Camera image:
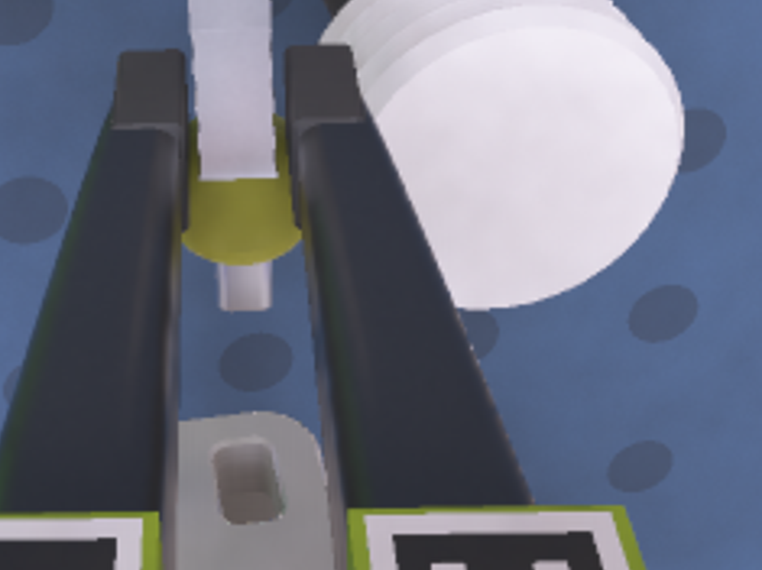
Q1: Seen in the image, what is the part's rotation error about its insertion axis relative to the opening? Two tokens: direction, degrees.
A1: clockwise 8
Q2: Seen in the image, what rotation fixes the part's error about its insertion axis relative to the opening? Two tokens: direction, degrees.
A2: anticlockwise 8
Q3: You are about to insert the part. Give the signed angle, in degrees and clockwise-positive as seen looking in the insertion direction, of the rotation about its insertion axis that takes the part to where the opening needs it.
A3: -8°
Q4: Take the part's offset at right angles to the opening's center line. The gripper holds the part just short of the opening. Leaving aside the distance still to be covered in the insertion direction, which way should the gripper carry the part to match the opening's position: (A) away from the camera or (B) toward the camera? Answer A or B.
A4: B
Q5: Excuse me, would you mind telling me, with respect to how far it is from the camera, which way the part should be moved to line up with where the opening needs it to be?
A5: Nearer the camera
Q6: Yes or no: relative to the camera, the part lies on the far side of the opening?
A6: Yes
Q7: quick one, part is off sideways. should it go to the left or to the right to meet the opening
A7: to the left
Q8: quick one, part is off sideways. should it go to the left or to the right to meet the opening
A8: to the left
